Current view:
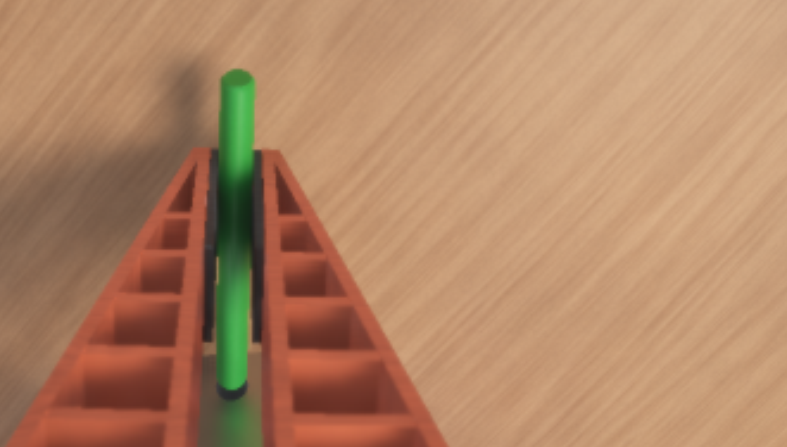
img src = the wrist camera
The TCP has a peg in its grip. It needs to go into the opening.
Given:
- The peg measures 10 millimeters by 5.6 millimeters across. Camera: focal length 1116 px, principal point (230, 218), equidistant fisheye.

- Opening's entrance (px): (231, 385)
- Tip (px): (231, 376)
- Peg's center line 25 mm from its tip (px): (234, 252)
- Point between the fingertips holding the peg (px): (235, 191)
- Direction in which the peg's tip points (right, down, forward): [-0.02, 0.90, 0.44]
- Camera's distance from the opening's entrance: 20.1 cm
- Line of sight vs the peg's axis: 56 degrees
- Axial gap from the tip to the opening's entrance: 2.0 mm
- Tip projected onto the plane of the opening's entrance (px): (232, 385)
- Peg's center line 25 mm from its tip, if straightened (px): (221, 248)
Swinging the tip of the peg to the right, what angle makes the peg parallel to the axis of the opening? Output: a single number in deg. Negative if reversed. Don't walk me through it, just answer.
5
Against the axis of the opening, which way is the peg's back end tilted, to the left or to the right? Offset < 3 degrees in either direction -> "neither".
Right
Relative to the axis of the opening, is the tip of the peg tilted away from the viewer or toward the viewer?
Away
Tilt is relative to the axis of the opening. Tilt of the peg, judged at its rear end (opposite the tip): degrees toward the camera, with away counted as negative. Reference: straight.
4°
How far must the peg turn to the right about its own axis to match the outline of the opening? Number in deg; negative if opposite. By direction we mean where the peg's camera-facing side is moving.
0
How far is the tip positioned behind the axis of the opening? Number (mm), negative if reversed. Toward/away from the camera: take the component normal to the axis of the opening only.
-0.1
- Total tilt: 6 degrees
